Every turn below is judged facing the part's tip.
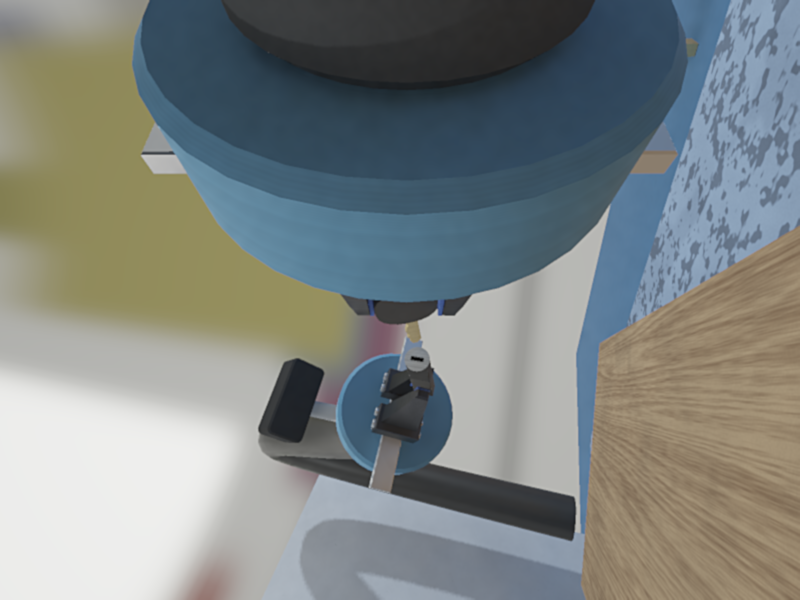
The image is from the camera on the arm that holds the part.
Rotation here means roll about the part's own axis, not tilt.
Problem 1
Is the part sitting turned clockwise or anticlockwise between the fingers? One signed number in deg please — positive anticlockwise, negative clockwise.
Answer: -10
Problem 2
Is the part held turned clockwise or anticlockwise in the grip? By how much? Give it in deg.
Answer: 10° clockwise
